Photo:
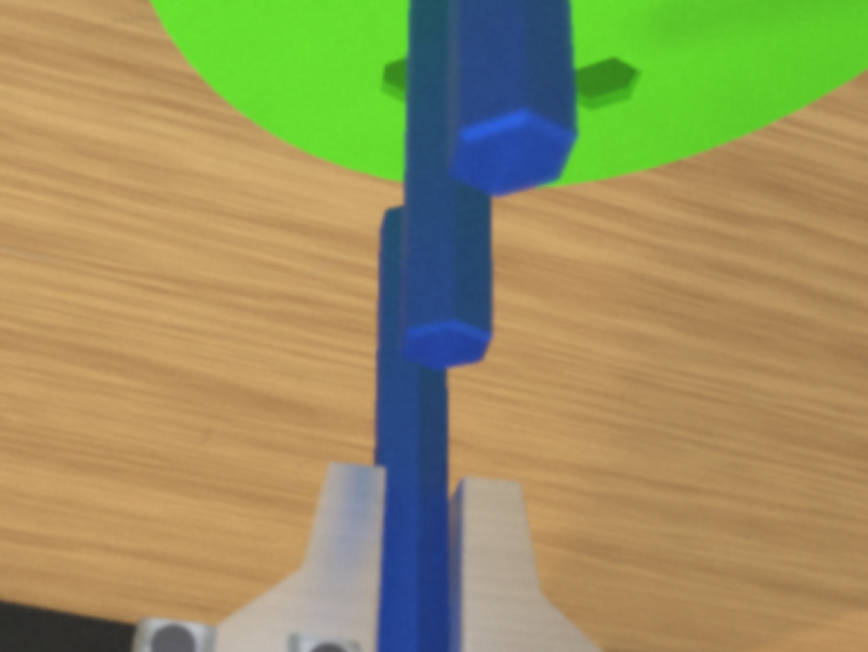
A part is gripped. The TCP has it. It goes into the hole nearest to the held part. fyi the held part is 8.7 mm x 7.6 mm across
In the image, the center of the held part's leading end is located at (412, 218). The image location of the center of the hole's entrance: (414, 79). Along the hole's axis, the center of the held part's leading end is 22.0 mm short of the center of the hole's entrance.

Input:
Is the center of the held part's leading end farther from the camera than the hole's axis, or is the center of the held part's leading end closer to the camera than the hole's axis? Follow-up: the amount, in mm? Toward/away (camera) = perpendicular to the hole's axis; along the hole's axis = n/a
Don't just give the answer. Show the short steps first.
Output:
Tip at (412, 218), hole at (414, 79)
Gap along the axis ≈ 22.0 mm
Pushed straight in, it lands at (415, 83)
Its miss has a component of 4.1 px farther from the camera
Scale that way ≈ 5.55 px/mm
Offset = 4.1 / 5.55 = 0.7 mm
Answer: farther, 0.7 mm

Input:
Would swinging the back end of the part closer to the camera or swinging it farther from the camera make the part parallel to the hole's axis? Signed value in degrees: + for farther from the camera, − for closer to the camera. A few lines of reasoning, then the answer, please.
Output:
If it were straight, the part would be seen about 53° from end-on
It's seen about 55° from end-on
Its back end leans 55 - 53 = 2° farther from the camera, so its tip points closer to the camera
Answer: -2

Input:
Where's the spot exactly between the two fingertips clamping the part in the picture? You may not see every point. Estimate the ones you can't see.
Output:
(413, 494)

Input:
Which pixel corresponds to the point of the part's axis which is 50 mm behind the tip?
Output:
(409, 610)

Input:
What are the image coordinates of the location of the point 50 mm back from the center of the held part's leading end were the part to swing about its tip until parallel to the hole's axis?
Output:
(403, 605)
